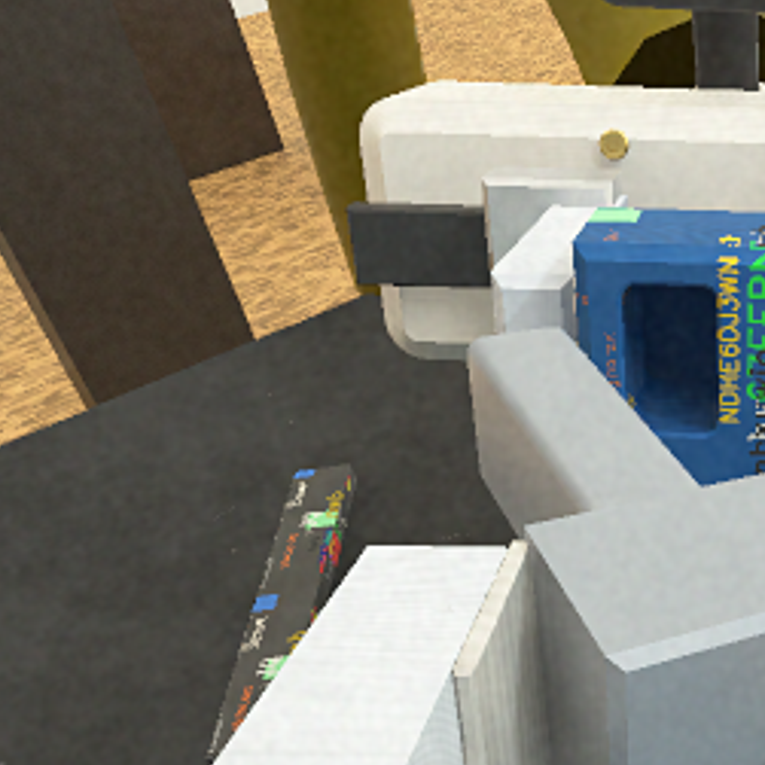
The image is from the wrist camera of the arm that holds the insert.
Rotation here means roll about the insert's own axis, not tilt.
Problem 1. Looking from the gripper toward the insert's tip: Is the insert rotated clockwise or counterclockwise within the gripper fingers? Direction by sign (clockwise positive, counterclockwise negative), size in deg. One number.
2
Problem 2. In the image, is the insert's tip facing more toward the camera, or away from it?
Away
